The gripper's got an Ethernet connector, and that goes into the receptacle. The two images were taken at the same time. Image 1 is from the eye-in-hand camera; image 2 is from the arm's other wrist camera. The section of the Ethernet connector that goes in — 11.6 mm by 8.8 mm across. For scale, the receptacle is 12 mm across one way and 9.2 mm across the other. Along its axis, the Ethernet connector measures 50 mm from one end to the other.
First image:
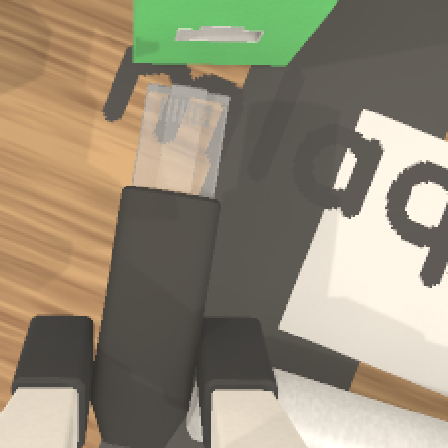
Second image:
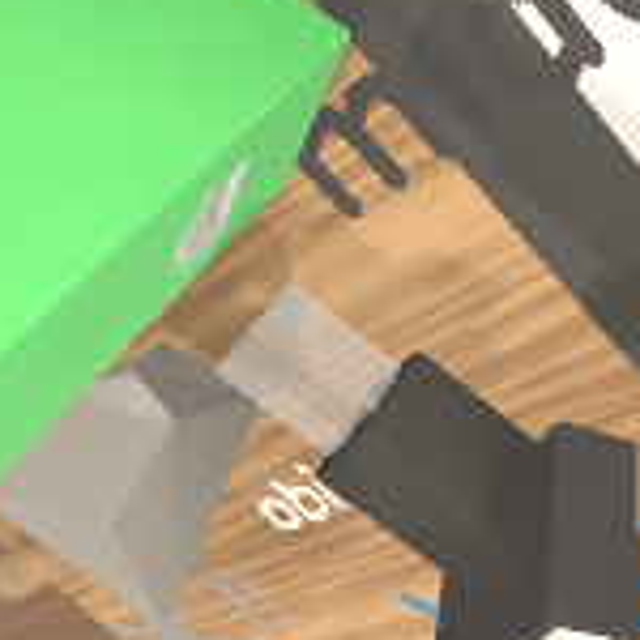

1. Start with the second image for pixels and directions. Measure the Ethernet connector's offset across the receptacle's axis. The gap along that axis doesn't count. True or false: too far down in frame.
True
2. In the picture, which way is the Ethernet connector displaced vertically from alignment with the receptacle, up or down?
Down
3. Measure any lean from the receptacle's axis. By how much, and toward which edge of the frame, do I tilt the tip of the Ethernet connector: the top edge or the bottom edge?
5° toward the bottom edge
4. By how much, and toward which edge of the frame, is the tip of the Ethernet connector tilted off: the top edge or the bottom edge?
5° toward the top edge
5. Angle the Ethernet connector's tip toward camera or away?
away
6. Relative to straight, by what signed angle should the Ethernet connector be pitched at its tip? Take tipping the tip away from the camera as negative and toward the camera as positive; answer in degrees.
-7°
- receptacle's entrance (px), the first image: (218, 35)
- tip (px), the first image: (188, 93)
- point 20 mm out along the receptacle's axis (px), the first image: (217, 168)
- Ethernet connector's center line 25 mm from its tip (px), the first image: (160, 265)
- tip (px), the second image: (252, 325)
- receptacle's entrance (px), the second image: (213, 216)
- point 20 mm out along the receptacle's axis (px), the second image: (375, 318)
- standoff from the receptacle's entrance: 9.7 mm
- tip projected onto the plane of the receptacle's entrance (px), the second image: (171, 275)
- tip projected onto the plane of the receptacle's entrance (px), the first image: (188, 26)
